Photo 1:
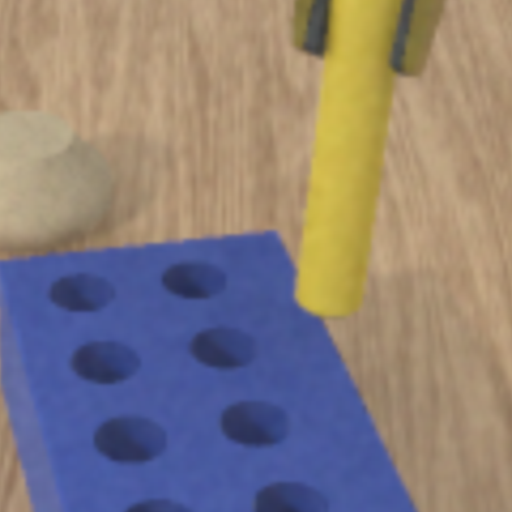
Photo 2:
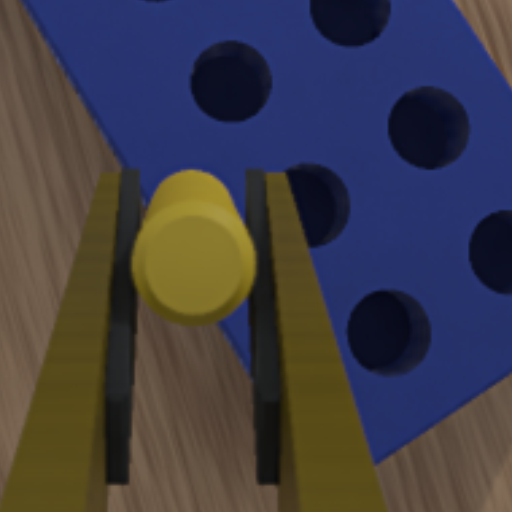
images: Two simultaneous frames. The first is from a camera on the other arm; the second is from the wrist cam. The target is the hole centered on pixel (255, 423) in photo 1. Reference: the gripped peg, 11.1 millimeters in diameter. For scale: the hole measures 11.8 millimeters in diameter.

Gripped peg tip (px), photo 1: (327, 304)
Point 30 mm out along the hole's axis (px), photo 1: (266, 267)
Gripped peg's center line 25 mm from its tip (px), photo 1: (346, 167)
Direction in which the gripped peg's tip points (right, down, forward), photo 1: [-0.04, 0.82, 0.57]
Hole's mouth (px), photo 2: (230, 81)
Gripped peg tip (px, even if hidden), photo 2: (191, 212)
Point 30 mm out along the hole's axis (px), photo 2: (243, 55)
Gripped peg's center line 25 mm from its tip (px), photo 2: (192, 225)
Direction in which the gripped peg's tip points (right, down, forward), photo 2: [0.00, 0.14, 0.99]
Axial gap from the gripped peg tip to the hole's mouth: 12.4 mm
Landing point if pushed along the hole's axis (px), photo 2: (189, 214)
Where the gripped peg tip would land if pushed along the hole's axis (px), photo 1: (322, 365)
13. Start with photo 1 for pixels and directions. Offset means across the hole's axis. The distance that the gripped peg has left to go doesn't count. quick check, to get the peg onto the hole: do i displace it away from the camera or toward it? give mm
toward the camera, 16.8 mm
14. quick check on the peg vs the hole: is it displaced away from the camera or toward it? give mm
away from the camera, 16.8 mm
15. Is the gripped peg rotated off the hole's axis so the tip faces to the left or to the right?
Left
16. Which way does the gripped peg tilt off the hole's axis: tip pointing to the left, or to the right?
Left
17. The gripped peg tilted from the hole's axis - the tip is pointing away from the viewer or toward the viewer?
Toward
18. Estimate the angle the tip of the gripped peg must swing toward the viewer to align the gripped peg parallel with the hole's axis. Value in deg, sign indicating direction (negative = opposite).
-4.9
